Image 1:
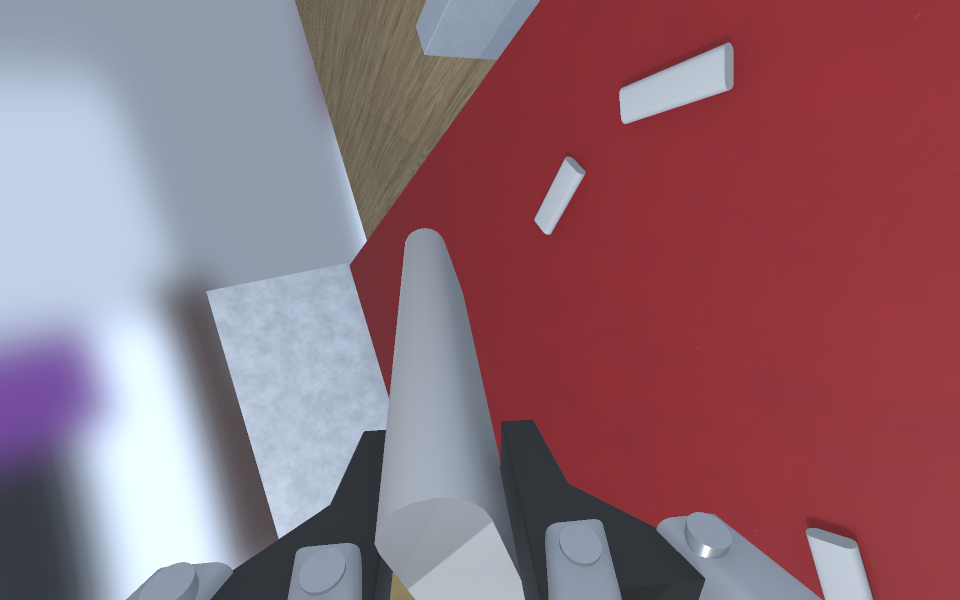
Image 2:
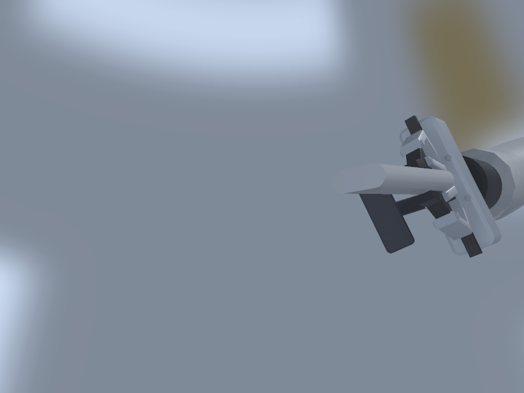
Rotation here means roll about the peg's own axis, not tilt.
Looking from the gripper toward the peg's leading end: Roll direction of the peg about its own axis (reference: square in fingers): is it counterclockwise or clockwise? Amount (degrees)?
counterclockwise, 17°

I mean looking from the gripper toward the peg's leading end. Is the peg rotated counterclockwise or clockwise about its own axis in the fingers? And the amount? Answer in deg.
counterclockwise, 17°

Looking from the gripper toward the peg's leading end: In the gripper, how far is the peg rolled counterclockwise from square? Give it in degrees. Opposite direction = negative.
17

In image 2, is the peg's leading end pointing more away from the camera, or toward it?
toward
